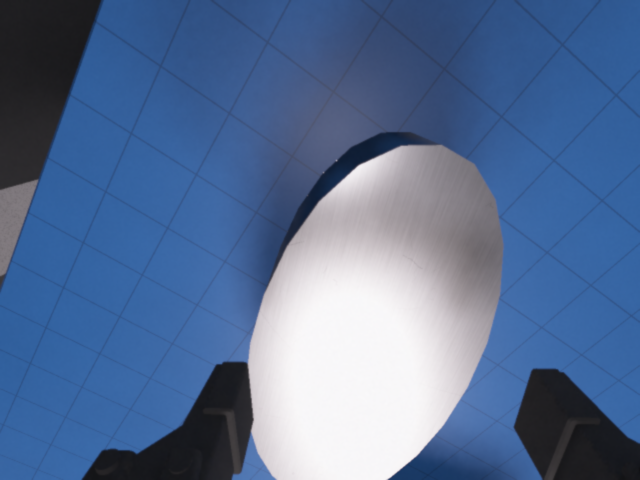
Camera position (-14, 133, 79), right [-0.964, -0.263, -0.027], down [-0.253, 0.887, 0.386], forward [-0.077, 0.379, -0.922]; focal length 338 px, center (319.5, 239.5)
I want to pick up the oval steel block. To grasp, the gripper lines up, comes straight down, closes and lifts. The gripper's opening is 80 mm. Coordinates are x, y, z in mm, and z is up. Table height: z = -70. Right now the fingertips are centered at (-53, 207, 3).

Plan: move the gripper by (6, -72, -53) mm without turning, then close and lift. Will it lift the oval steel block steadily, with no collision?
No

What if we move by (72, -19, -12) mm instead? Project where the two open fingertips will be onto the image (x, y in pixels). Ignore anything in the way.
(34, 259) and (305, 264)

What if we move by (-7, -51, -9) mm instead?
(318, 234) and (620, 238)

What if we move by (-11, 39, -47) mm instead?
(280, 375) and (449, 379)

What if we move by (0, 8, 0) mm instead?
(247, 409) and (509, 416)

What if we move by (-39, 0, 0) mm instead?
(375, 419) and (639, 426)

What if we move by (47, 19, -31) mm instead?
(142, 338) and (345, 342)
